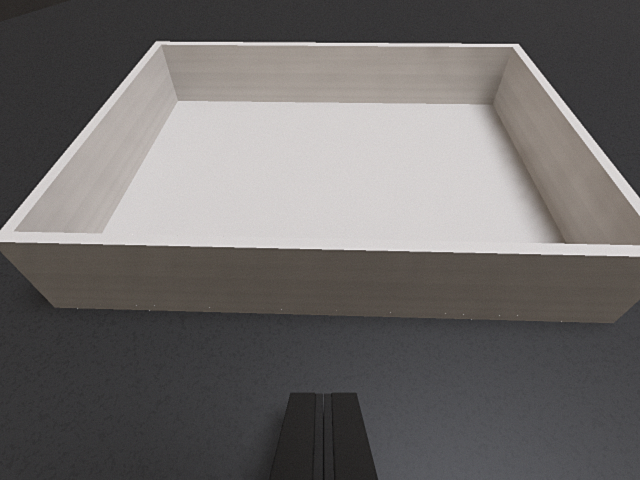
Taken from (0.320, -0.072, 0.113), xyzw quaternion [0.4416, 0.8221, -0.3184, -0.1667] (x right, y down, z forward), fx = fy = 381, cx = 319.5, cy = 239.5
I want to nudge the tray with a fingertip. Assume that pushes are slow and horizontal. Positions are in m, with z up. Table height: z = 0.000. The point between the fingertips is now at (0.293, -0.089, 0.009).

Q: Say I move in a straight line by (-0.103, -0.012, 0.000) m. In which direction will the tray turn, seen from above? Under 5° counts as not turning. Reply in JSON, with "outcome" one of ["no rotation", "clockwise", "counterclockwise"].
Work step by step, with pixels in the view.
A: The push goes from (323, 417) to (433, 185).
In the view, it goes mostly up.
The center of mass is at (331, 163).
The push's line passes right of the center of mass.
Pushing up, right of the center of mass, turns it counterclockwise.
Answer: {"outcome": "counterclockwise"}
